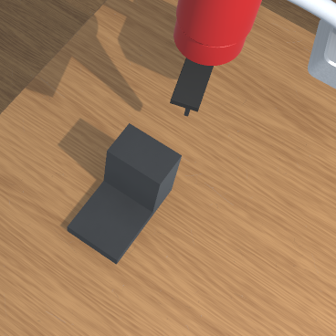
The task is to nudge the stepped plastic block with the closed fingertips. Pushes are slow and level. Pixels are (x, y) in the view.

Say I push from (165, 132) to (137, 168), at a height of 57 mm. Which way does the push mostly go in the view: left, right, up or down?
down

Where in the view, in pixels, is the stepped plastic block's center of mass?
(134, 181)

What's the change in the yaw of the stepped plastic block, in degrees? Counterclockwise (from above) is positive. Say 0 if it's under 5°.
0
